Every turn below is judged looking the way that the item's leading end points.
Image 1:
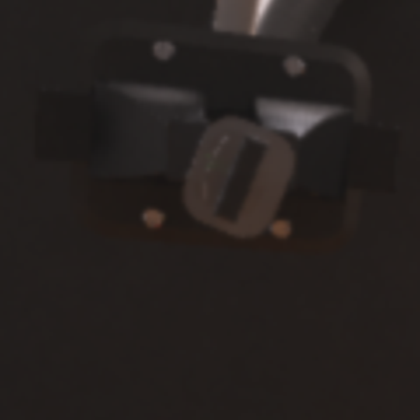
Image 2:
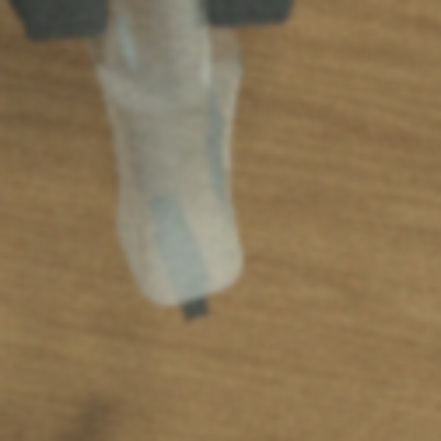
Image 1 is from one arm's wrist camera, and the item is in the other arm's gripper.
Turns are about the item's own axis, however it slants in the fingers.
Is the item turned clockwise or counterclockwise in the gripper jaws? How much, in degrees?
18° counterclockwise

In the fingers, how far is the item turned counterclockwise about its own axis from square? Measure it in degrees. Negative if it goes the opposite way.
18
